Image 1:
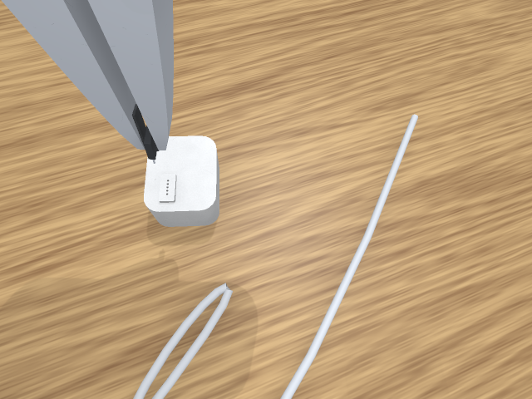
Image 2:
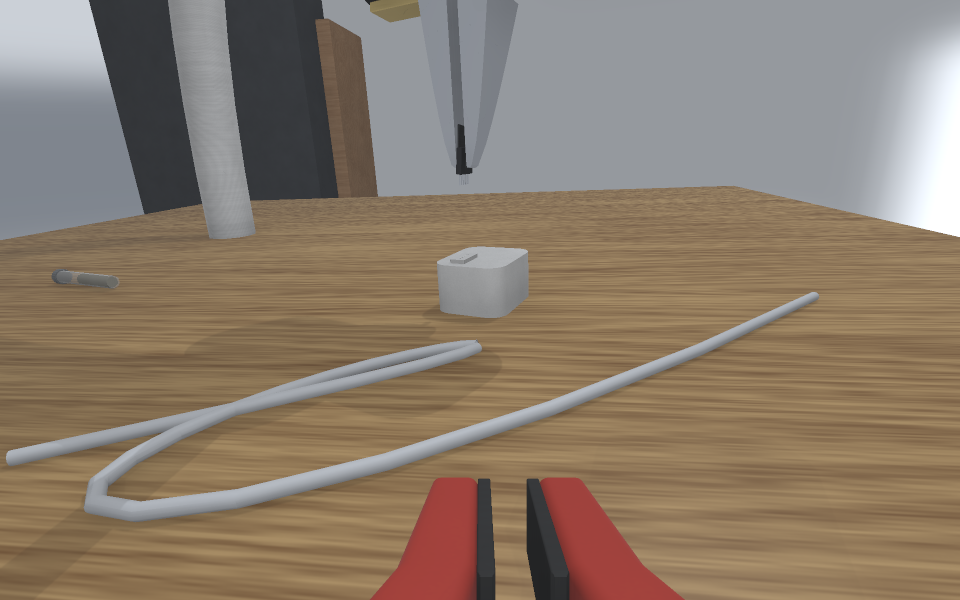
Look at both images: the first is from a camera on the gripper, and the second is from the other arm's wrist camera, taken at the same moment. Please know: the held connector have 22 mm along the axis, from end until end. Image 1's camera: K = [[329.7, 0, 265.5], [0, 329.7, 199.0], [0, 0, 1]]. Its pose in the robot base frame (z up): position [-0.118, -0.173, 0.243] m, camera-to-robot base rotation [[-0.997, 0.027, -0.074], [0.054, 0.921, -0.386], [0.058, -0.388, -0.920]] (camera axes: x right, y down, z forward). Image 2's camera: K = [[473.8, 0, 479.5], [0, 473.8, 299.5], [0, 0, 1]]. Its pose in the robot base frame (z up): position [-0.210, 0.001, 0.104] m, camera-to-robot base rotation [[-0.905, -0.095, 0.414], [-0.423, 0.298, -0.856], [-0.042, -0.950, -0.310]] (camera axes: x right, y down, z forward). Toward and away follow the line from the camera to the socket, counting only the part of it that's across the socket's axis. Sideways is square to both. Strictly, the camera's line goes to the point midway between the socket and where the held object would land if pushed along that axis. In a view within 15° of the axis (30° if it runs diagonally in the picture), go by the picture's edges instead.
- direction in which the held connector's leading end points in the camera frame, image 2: [-0.04, 0.94, 0.35]
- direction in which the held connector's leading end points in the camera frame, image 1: [-0.15, 0.39, 0.91]
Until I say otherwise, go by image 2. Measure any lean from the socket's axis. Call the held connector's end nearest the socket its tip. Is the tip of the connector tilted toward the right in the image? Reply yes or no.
no
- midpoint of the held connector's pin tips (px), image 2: (463, 184)
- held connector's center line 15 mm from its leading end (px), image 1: (151, 139)
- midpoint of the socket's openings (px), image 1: (167, 187)
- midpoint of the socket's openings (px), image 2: (464, 256)
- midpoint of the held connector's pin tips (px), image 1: (155, 155)
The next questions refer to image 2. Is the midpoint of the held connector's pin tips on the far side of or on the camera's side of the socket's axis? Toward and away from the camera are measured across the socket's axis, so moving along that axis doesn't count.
camera's side
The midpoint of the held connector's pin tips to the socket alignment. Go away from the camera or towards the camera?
away
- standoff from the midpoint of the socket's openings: 46.4 mm
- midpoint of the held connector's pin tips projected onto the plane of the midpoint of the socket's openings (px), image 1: (172, 189)
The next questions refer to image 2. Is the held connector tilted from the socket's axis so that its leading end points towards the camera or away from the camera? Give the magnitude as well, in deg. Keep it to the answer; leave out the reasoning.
2 degrees away
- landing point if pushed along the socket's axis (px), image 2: (467, 257)
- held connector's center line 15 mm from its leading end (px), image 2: (464, 159)
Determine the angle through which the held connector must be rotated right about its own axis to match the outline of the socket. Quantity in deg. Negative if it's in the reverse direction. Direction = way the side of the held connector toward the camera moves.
4
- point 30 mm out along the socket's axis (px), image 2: (461, 210)
